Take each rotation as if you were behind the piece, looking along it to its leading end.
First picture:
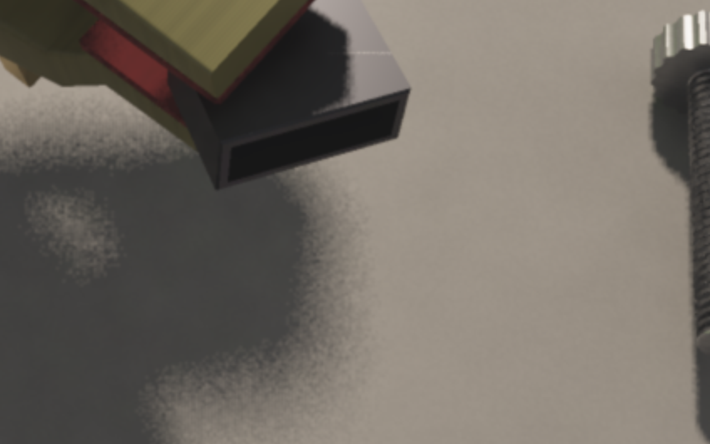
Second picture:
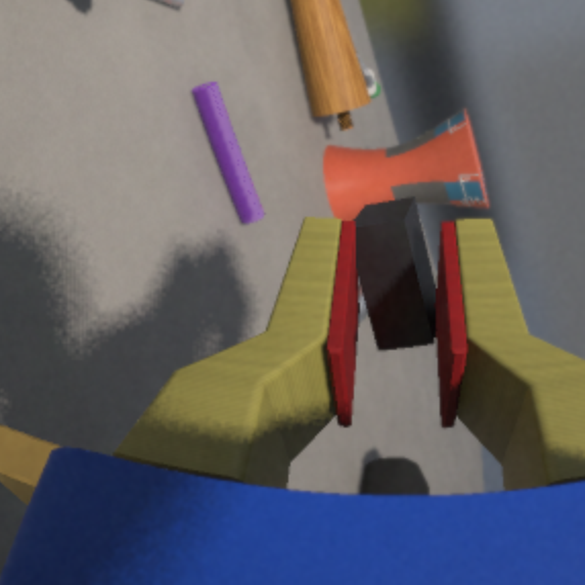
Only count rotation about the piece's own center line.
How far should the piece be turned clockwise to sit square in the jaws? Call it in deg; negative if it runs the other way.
13

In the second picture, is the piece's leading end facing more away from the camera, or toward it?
Away

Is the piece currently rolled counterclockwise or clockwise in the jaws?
Counterclockwise
